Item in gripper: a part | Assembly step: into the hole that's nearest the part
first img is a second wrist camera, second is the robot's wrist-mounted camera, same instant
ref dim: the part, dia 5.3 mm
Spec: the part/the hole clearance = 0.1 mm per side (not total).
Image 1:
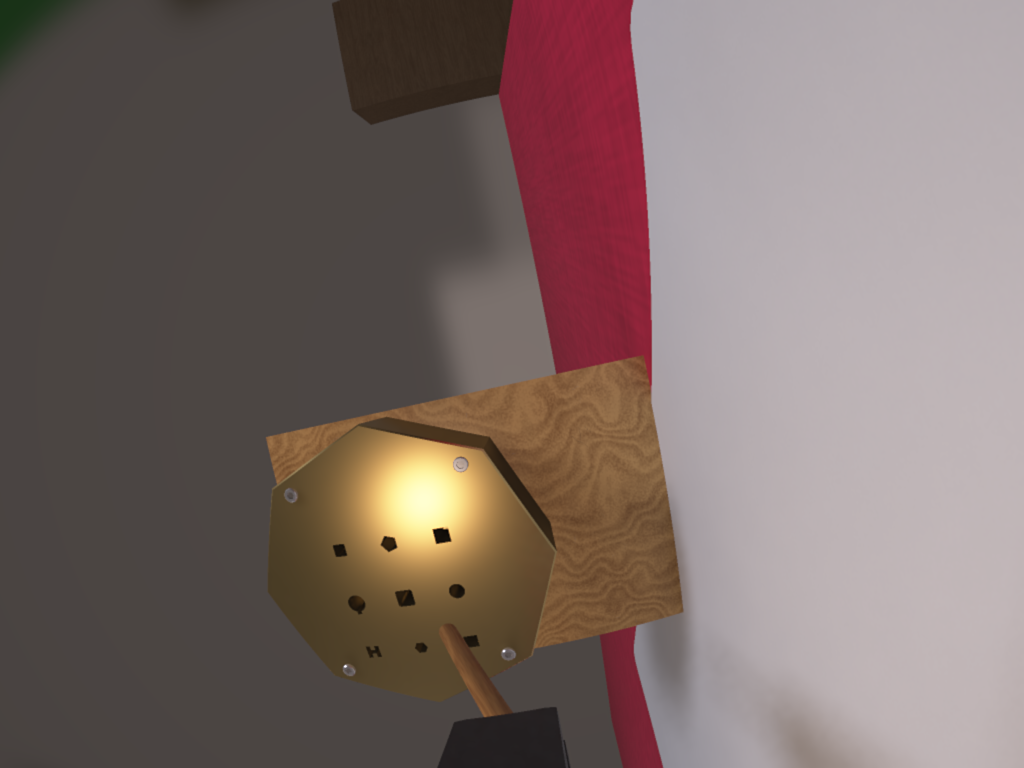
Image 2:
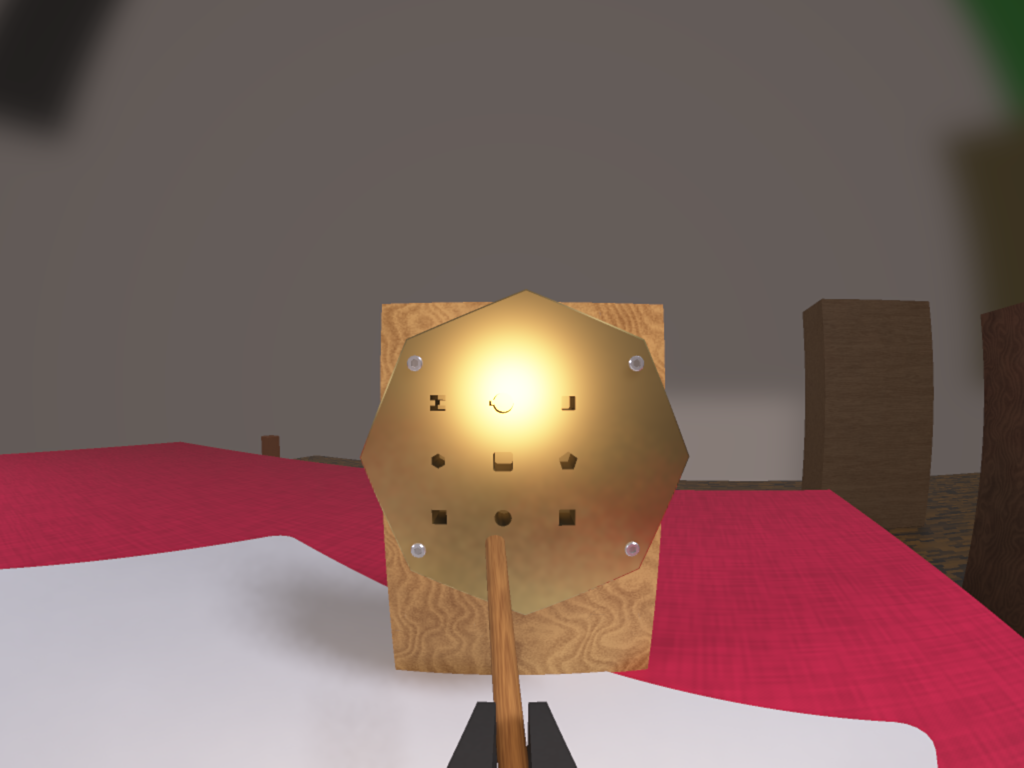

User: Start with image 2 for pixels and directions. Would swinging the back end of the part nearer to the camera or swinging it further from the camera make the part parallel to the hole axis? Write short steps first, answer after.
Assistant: If it were straight, the part would be seen about 18° from end-on
It's seen about 39° from end-on
Its back end leans 39 - 18 = 21° further from the camera, so its tip points nearer to the camera
Final answer: Nearer
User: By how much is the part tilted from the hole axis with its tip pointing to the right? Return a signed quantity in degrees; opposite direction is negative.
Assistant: -6
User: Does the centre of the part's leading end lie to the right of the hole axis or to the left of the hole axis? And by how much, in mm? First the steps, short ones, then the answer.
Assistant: Tip at (494, 542), hole at (503, 518)
Gap along the axis ≈ 24.8 mm
Pushed straight in, it lands at (497, 518)
Its miss has a component of 5.4 px to the left
Scale that way ≈ 3.13 px/mm
Offset = 5.4 / 3.13 = 1.7 mm
Final answer: 1.7 mm left
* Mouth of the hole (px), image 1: (456, 591)
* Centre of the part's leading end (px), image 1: (447, 631)
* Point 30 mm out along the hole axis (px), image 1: (443, 635)
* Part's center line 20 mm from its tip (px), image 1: (463, 658)
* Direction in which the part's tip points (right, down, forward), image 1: [-0.32, 0.15, 0.94]
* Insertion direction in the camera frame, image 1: [0.01, 0.00, 1.00]
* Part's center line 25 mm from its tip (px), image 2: (499, 609)
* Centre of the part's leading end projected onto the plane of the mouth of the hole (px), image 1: (458, 595)
